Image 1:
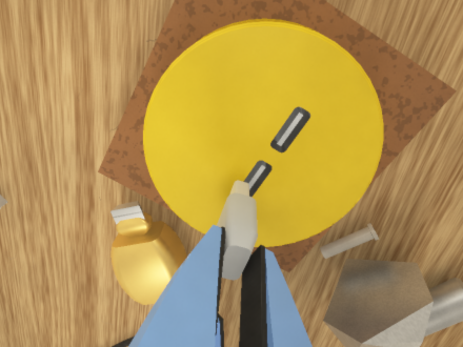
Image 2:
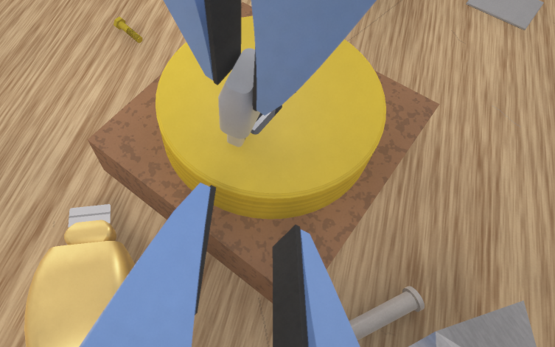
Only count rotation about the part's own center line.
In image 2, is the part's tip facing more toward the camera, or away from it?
Away
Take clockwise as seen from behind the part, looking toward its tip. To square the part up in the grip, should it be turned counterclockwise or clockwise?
Clockwise
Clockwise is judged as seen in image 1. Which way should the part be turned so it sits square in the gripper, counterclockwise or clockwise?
Clockwise
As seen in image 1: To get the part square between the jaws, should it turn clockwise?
Yes
